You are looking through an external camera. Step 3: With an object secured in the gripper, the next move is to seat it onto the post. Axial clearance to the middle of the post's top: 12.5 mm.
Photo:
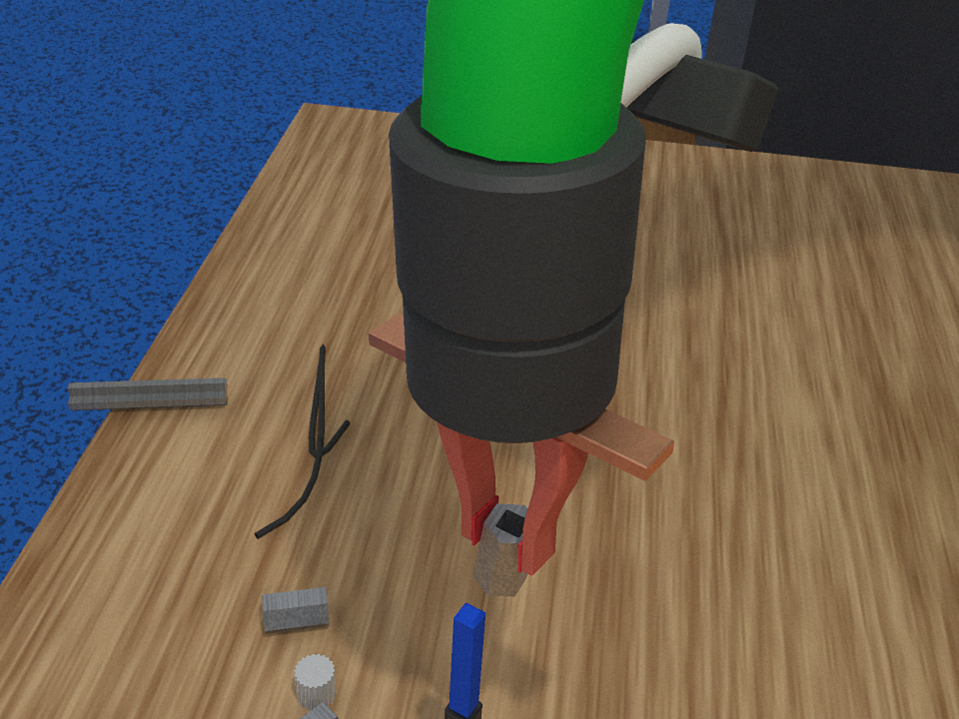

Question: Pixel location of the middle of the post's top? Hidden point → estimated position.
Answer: (469, 613)

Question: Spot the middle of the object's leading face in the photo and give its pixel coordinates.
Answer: (499, 577)

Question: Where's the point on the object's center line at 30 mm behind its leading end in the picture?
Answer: (511, 527)

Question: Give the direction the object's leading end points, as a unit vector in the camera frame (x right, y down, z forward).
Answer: [-0.13, 0.74, 0.66]

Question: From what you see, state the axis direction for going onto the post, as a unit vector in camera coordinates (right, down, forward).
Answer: [-0.04, 0.78, 0.63]

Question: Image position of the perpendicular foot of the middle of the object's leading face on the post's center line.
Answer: (471, 592)

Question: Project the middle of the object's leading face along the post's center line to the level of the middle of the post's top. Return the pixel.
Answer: (497, 598)

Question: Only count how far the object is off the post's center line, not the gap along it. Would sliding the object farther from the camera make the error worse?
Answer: Yes

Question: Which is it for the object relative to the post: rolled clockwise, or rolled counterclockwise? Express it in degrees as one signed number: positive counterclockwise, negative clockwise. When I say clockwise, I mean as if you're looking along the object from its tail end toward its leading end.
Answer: 4

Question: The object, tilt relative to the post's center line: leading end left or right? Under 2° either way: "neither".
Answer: left

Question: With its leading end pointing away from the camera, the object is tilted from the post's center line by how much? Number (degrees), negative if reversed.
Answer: 3

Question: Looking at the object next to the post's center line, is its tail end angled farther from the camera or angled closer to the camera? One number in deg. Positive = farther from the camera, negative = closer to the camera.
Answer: -3

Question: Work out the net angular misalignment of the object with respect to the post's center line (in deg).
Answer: 6°
